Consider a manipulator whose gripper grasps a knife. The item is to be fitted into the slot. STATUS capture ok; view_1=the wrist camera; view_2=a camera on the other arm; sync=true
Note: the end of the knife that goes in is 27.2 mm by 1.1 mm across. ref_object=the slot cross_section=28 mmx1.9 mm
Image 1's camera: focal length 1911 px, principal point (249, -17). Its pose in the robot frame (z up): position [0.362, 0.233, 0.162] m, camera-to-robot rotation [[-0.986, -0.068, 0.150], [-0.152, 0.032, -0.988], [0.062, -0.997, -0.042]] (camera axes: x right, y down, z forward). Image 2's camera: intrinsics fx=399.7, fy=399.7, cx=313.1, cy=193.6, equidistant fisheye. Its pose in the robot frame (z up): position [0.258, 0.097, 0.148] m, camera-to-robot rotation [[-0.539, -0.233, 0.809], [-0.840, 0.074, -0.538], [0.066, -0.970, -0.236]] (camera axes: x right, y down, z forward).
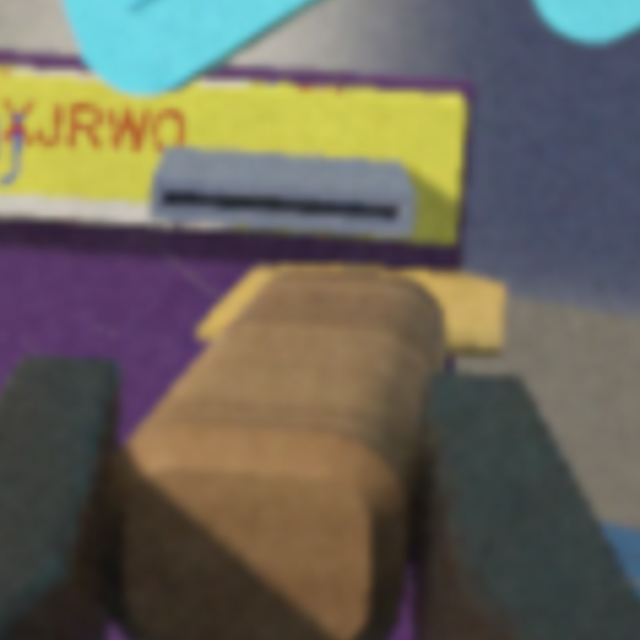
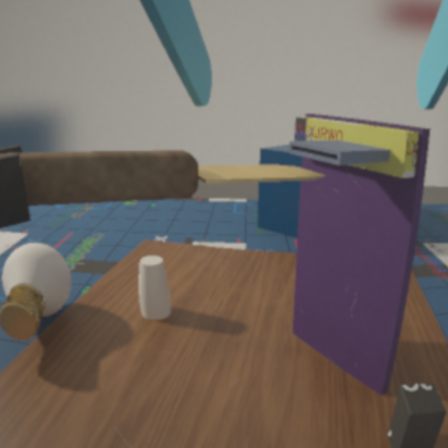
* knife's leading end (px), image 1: (382, 272)
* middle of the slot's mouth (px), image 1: (281, 206)
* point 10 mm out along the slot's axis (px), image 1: (281, 220)
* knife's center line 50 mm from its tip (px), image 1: (342, 355)
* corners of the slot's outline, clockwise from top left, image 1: (164, 191), (400, 206), (399, 222), (163, 207)
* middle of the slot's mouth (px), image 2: (312, 152)
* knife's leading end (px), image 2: (310, 171)
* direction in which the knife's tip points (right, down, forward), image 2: [0.83, -0.04, 0.56]
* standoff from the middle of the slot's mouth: 10.5 mm
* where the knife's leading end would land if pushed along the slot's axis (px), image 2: (331, 169)
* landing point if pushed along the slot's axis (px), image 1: (377, 255)
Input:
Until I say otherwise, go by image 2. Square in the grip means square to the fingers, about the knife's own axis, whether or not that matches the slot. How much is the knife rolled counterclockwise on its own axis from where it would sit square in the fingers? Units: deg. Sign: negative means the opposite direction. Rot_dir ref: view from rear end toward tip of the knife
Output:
0
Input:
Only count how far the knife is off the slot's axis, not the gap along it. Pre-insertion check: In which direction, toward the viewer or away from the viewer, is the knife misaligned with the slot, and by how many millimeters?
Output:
Toward the viewer, 10.4 mm
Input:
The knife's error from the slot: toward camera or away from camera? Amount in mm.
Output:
Toward camera, 10.4 mm.
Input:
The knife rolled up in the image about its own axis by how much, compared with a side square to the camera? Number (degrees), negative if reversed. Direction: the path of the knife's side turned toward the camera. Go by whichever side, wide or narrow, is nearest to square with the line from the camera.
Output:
-9
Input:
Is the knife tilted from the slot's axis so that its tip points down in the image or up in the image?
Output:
down
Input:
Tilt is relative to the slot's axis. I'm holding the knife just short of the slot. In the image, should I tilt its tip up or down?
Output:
Up
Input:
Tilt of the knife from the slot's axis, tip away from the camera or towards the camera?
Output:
towards
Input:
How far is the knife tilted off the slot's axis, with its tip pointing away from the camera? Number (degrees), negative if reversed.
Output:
-6
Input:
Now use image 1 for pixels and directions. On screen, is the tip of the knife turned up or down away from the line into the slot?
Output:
down
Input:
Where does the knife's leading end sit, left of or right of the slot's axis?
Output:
right
